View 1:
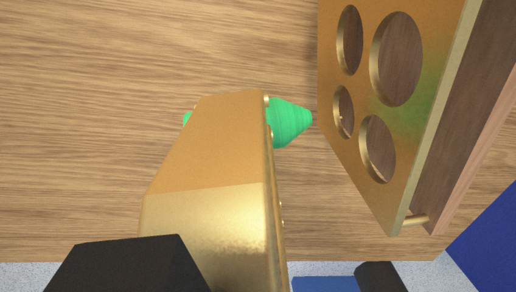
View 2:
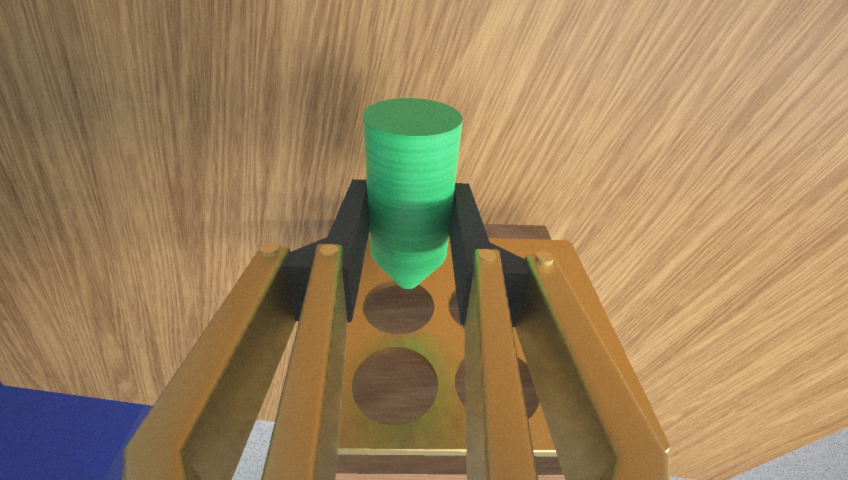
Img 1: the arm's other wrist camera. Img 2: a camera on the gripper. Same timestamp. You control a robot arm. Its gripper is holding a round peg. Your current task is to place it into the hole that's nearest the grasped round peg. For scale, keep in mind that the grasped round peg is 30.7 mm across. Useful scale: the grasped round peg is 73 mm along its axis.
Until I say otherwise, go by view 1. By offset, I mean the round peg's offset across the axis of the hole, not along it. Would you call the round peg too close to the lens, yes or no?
Yes
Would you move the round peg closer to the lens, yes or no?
No
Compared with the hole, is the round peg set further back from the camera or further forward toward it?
Further forward
